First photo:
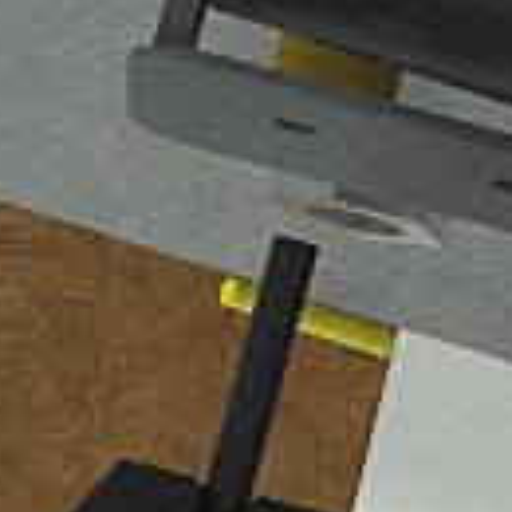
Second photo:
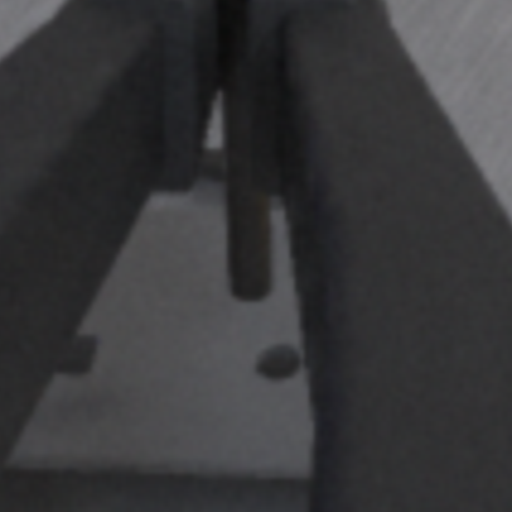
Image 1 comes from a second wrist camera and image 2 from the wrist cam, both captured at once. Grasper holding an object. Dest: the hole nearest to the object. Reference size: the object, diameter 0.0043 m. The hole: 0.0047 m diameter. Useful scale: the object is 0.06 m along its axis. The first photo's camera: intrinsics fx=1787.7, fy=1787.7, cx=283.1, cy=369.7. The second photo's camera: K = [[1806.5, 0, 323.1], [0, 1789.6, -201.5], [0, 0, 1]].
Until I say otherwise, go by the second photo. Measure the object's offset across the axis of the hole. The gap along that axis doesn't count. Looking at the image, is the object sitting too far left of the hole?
Yes
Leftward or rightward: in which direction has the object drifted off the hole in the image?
Leftward
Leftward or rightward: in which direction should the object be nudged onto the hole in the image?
Rightward
